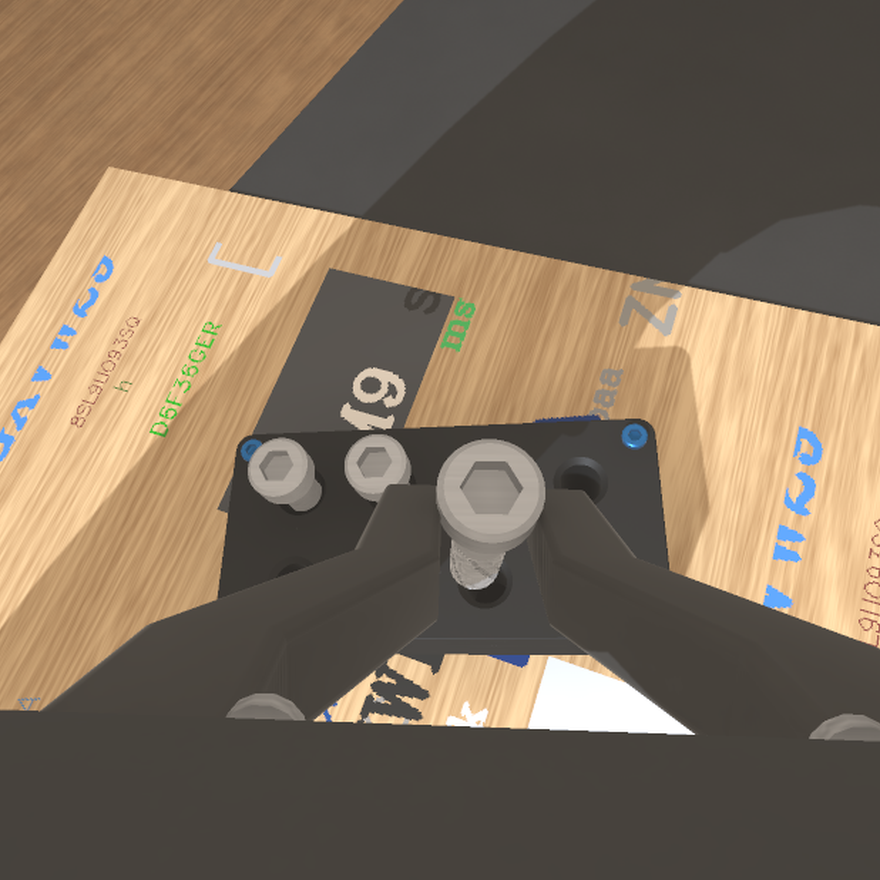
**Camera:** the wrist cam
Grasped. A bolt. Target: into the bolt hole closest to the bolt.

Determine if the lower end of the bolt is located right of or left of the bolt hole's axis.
Right
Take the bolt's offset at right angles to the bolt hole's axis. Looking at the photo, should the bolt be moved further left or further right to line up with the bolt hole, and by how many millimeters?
Further left, 1.4 mm
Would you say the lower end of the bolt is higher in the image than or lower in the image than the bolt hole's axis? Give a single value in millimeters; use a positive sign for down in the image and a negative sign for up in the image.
5.2
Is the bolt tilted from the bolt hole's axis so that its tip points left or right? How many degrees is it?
9° left
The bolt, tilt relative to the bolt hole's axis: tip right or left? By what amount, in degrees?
9° left
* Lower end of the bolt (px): x=474, y=565
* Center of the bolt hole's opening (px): x=484, y=580
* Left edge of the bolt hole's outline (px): x=463, y=581
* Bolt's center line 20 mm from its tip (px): x=479, y=540
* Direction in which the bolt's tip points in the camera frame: [0.00, 0.40, 0.91]
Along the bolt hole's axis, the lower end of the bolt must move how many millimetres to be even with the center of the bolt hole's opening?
Unclear when looking along the axis: probably 25 to 46 mm. A look from the side would help.
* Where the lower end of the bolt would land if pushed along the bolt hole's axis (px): x=491, y=601
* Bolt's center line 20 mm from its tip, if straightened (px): x=462, y=540
